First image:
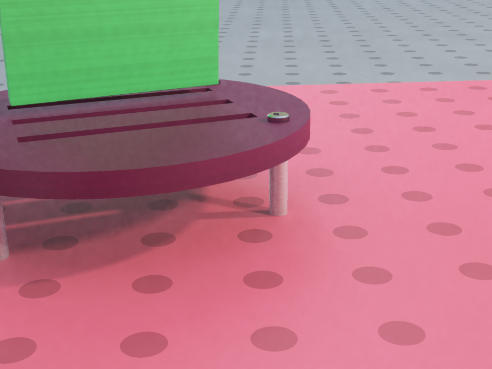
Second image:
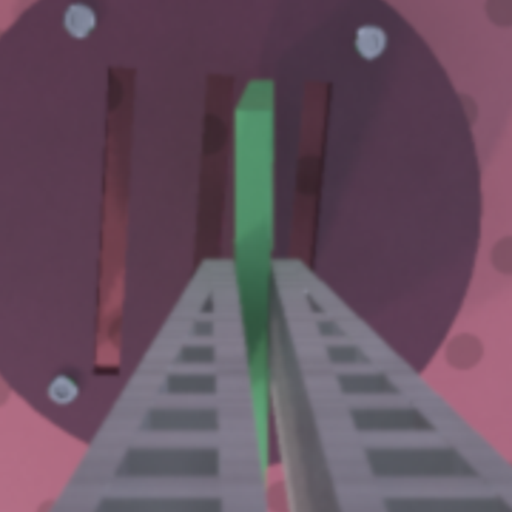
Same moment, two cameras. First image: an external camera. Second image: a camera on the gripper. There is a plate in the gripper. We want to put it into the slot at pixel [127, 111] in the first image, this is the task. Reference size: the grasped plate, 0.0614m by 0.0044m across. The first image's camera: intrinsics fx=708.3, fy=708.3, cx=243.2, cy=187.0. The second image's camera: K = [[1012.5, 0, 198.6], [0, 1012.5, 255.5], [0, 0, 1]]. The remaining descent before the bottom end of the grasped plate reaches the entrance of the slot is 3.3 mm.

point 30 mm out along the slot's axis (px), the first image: (119, 1)
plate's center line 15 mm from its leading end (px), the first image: (116, 41)

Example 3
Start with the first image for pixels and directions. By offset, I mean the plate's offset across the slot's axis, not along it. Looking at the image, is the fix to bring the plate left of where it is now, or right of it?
The fix is to bring it right.

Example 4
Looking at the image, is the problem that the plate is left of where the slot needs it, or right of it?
It's left of it.
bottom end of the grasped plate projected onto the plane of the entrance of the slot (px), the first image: (119, 104)
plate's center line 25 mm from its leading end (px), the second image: (257, 270)

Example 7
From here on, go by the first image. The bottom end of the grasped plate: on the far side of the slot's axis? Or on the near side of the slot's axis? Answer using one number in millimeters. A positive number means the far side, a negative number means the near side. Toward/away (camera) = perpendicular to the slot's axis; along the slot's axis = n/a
9.7

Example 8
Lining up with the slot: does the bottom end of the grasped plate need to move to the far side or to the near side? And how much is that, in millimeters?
near side, 9.7 mm
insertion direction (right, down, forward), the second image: [0.00, -0.22, 0.97]
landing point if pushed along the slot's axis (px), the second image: (258, 236)
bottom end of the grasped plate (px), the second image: (259, 240)

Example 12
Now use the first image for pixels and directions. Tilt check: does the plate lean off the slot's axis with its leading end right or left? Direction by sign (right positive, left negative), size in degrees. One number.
-1
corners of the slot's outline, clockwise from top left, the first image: (11, 120), (227, 99), (234, 102), (12, 124)

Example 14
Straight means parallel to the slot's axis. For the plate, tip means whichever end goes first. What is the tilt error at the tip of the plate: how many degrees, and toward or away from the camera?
4° away from the camera

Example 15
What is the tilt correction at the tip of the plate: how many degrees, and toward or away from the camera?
4° toward the camera
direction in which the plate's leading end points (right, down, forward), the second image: [0.08, -0.22, 0.97]
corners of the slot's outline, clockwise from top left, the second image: (207, 73), (234, 75), (210, 382), (184, 380)

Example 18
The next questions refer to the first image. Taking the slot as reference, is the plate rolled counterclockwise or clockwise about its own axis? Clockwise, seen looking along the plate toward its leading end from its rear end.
counterclockwise

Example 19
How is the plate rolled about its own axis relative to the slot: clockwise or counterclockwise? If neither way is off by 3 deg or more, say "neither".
counterclockwise
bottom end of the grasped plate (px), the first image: (119, 92)
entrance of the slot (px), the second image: (208, 233)
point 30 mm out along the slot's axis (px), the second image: (211, 269)
